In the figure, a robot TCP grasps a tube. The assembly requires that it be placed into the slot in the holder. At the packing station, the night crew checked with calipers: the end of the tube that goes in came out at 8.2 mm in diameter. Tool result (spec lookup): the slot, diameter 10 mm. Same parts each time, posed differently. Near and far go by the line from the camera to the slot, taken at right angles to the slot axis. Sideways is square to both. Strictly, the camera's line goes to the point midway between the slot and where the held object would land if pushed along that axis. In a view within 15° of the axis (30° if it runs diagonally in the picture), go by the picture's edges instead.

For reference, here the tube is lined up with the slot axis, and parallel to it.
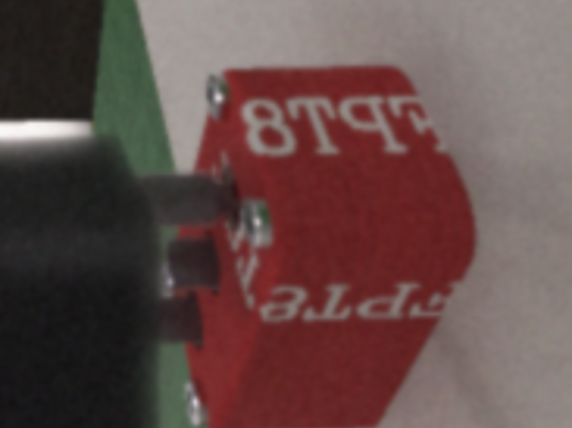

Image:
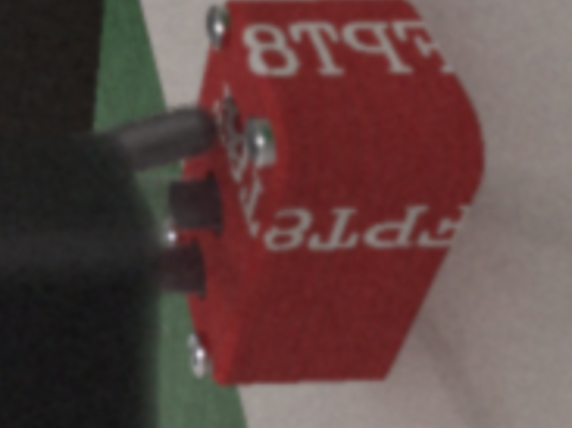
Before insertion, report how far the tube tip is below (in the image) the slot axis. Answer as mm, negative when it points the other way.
-1.0
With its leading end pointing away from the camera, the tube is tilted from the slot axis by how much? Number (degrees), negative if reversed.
-7
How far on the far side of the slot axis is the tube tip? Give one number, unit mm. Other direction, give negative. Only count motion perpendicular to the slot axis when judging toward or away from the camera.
+2.3
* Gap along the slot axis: 1.2 mm

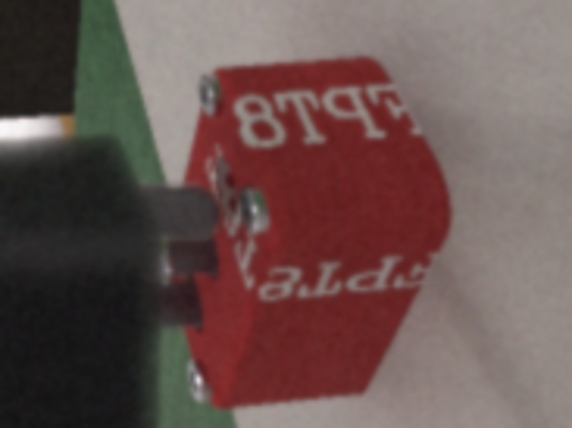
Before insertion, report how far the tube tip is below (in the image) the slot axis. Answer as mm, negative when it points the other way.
+3.4
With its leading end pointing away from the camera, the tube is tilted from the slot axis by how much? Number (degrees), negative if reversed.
+6
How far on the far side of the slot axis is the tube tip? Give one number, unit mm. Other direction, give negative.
-5.2
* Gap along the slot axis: 3.1 mm

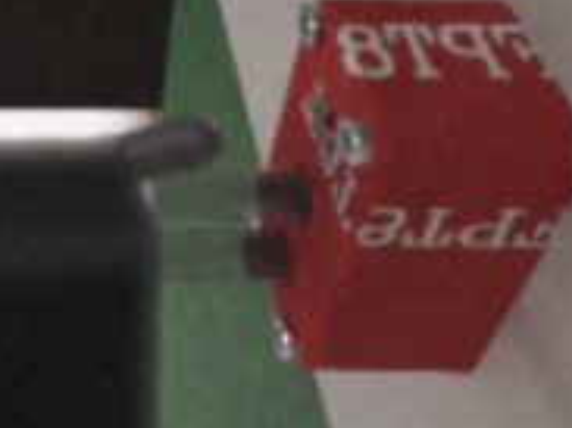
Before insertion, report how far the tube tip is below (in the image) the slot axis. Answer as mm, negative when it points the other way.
+1.6
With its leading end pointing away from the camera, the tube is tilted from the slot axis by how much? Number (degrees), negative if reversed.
-10
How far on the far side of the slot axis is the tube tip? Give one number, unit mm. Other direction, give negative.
-5.0
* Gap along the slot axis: 17.1 mm

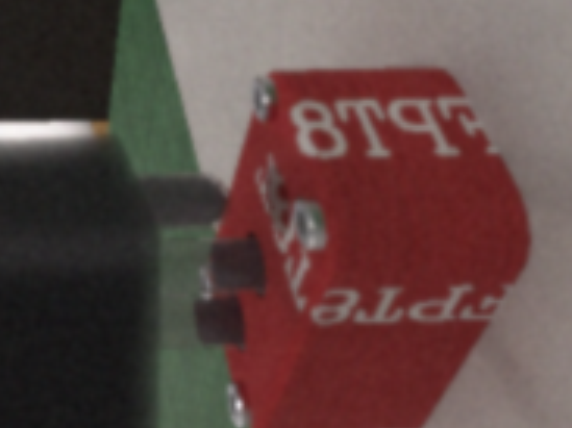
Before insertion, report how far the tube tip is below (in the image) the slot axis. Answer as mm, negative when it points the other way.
-0.2
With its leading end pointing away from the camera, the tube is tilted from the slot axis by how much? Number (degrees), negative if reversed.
0
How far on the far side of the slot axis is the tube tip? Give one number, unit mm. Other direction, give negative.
+0.1
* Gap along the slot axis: 7.6 mm

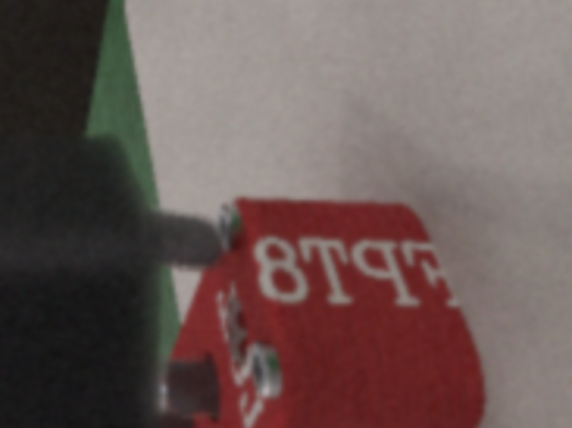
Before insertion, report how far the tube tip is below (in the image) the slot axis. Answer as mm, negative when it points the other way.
-11.6
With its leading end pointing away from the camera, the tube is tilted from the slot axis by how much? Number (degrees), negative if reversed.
+3
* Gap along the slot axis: 2.3 mm

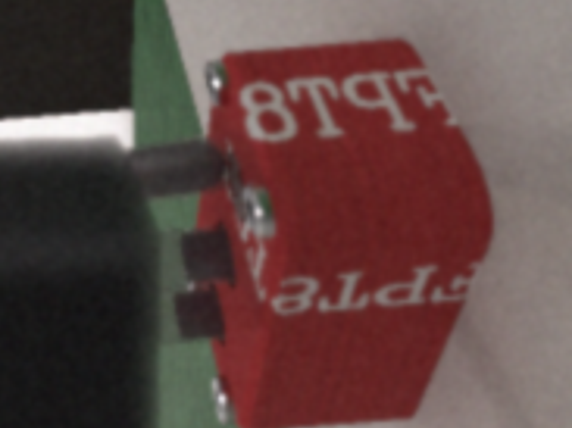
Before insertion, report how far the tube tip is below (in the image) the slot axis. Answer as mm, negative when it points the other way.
-3.7
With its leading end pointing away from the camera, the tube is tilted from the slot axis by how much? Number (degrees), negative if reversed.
-4
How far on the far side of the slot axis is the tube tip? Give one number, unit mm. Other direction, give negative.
+0.9
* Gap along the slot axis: 0.2 mm

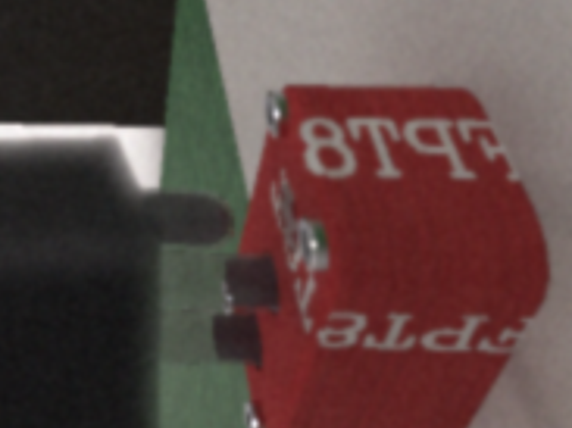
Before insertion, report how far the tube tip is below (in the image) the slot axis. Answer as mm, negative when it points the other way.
+0.7
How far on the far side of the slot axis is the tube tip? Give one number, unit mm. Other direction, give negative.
-1.2
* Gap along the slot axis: 8.8 mm
